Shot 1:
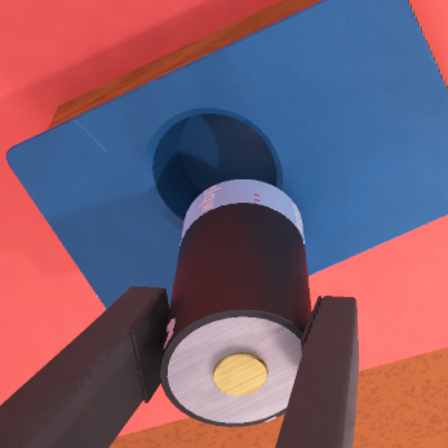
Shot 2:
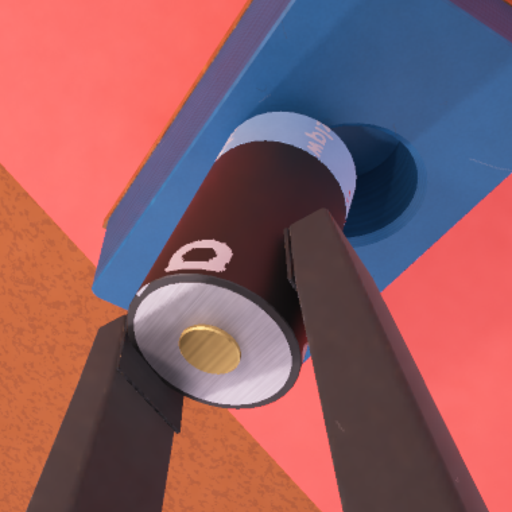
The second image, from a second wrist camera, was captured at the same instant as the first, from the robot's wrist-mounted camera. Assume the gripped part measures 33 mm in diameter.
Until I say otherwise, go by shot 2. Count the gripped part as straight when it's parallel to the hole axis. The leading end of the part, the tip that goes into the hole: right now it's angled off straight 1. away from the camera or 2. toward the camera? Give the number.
1
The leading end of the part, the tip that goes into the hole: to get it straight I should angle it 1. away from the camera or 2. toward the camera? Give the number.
2
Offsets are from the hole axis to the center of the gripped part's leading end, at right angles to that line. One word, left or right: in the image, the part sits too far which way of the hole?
left
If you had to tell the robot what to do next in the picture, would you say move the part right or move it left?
I'd say move it right.
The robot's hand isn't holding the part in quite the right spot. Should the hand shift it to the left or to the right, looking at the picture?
It should shift it to the right.
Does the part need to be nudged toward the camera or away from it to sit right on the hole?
Away from it
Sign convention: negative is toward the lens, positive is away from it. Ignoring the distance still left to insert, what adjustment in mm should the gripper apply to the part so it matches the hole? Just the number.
10.0
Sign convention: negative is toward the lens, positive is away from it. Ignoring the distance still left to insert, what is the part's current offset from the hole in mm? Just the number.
-10.0
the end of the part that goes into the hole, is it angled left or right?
right
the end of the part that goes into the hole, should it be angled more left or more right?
left
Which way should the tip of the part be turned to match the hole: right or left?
Left
